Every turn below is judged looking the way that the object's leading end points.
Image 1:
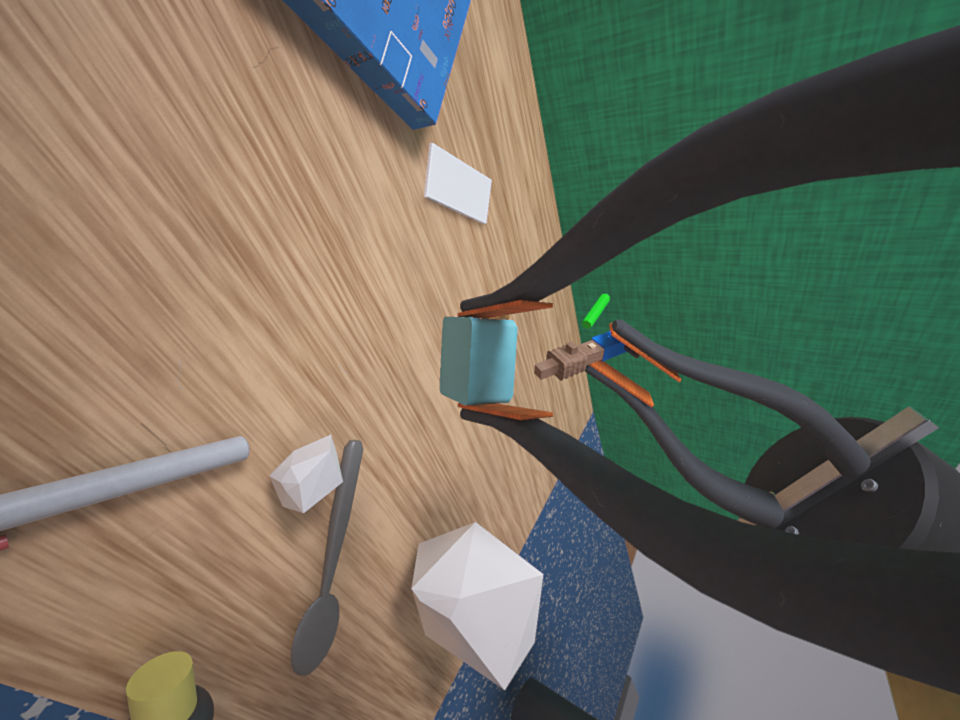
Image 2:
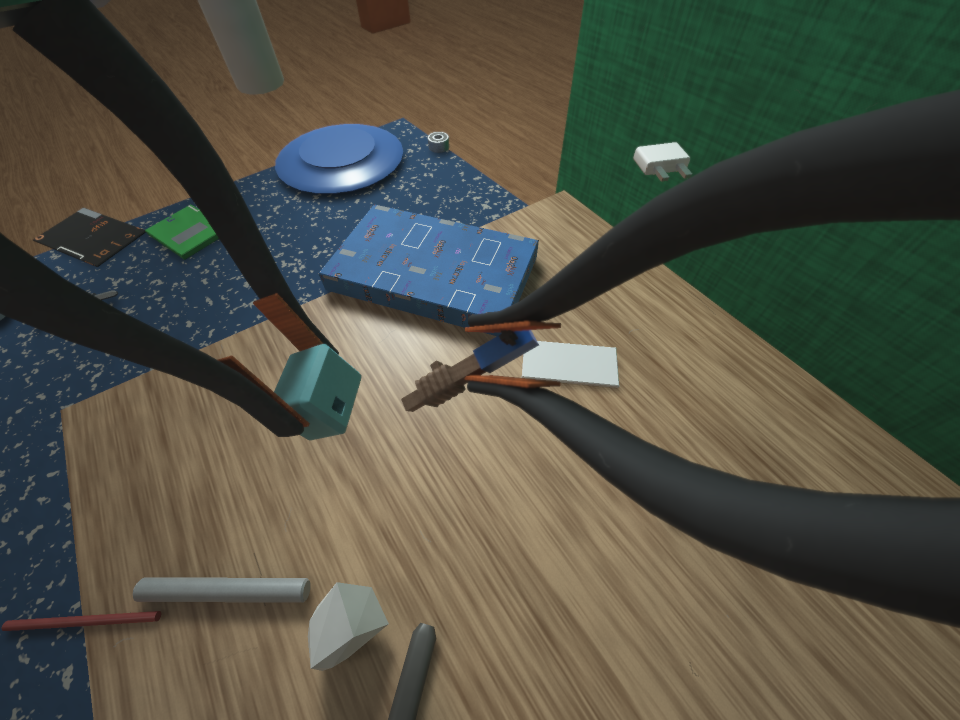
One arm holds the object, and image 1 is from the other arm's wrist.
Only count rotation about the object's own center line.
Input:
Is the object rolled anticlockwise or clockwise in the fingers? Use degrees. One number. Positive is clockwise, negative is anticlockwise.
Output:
13.0
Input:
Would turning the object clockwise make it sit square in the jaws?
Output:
no
